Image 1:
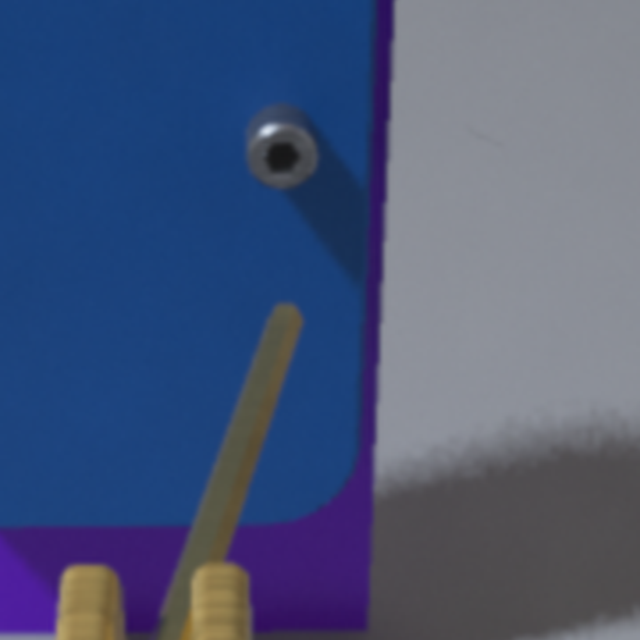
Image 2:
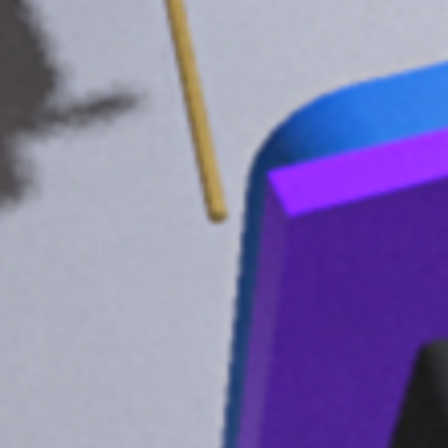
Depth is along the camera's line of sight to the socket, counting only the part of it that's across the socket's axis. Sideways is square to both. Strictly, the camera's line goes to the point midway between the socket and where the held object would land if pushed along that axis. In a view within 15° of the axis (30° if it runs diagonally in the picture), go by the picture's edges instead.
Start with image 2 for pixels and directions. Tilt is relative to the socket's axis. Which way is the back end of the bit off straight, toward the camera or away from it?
Toward the camera, by 6°.
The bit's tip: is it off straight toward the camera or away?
Away, by 6°.
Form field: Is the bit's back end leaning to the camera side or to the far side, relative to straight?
The back end leans 6° to the camera side.
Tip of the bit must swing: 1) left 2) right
2
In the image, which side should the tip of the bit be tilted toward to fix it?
Right
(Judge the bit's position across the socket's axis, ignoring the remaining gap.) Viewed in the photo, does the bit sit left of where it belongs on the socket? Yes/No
Yes
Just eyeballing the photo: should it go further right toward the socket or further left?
It should go further right.
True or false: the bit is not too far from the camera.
False
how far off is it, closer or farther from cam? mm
farther, 3.3 mm
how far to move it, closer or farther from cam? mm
closer, 3.3 mm
